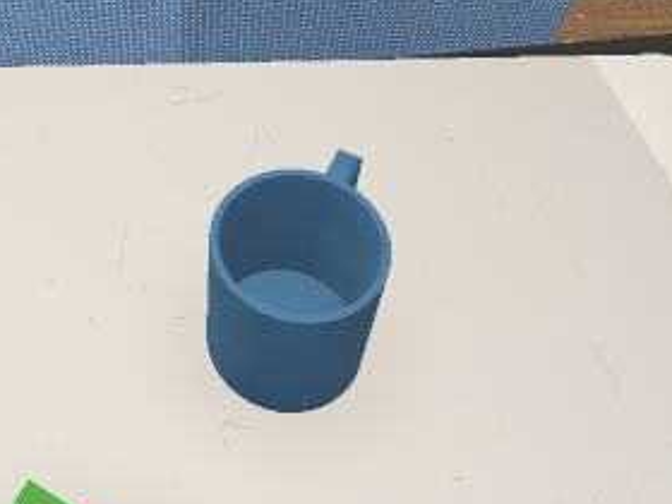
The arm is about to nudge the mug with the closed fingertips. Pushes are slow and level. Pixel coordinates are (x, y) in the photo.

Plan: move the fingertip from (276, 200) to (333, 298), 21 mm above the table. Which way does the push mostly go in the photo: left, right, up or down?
down

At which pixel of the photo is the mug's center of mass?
(295, 287)

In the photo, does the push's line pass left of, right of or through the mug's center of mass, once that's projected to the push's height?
Right of it

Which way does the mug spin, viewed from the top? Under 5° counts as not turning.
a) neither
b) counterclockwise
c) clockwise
c
